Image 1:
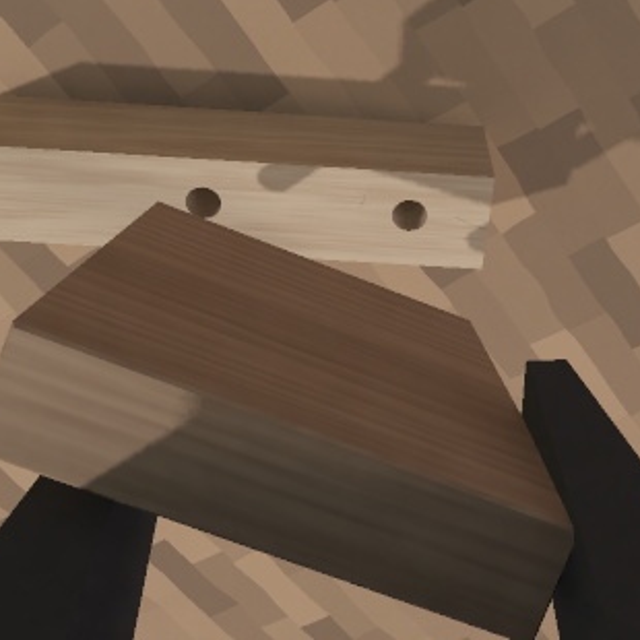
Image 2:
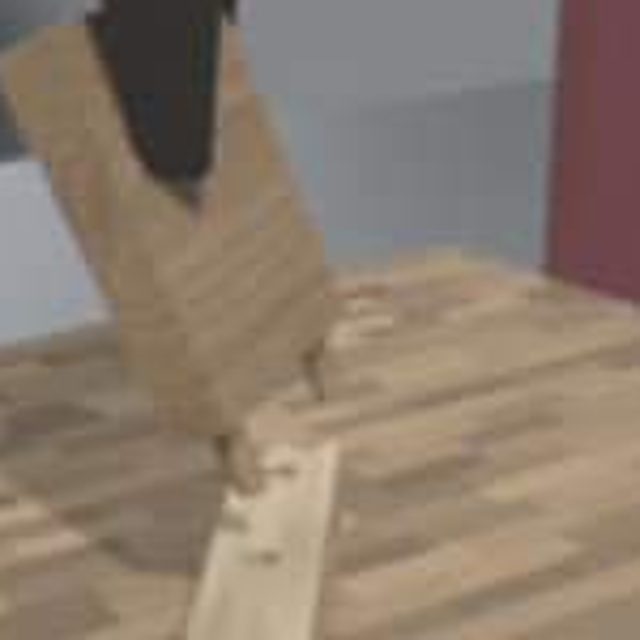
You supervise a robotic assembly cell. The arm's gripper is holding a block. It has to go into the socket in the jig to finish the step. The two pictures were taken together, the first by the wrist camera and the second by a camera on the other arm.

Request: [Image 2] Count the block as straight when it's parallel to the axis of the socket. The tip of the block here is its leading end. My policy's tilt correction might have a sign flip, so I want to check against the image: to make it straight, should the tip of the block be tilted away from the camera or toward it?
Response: The tip should be tilted away from the camera.
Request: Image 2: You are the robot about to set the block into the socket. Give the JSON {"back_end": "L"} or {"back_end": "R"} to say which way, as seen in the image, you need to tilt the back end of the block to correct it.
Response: {"back_end": "R"}
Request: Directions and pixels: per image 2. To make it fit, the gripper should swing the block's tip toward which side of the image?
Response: Left
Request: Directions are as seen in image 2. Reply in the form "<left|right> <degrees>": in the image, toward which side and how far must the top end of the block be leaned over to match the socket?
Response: right 21
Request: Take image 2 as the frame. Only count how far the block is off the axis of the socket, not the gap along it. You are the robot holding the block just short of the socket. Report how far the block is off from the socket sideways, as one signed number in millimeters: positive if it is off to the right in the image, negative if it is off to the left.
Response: +5.5 mm
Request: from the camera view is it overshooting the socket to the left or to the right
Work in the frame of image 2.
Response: to the right
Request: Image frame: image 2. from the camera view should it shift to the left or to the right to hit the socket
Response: to the left
